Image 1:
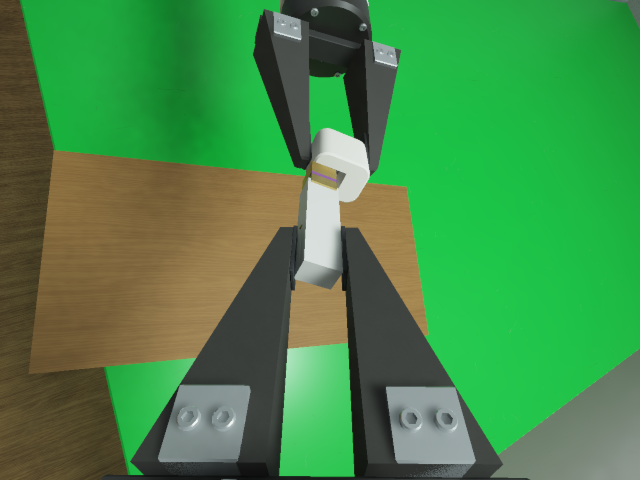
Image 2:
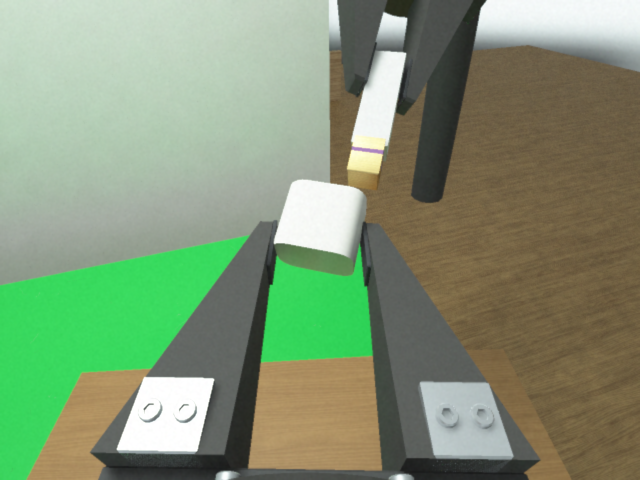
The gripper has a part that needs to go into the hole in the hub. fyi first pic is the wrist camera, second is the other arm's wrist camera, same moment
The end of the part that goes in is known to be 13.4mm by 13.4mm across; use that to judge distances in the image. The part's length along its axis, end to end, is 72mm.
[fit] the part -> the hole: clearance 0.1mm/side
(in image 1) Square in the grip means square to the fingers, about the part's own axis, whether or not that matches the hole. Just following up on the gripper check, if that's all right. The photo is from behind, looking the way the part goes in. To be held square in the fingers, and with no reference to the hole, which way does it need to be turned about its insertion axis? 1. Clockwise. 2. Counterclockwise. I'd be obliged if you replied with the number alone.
2
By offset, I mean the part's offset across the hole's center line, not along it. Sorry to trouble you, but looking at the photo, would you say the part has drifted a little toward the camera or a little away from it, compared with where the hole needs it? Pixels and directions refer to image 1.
toward
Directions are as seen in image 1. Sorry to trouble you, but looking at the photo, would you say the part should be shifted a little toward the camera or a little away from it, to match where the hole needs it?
away
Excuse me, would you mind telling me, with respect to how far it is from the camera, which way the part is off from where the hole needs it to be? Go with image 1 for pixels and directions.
Too near the camera
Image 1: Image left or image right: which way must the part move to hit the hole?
Image right
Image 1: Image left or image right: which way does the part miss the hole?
Image left
